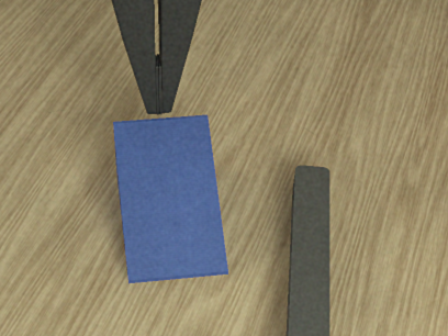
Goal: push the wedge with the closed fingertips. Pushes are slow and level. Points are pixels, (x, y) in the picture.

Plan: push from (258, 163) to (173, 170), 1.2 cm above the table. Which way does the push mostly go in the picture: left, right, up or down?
left

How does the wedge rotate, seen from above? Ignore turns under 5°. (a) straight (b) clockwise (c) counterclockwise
c
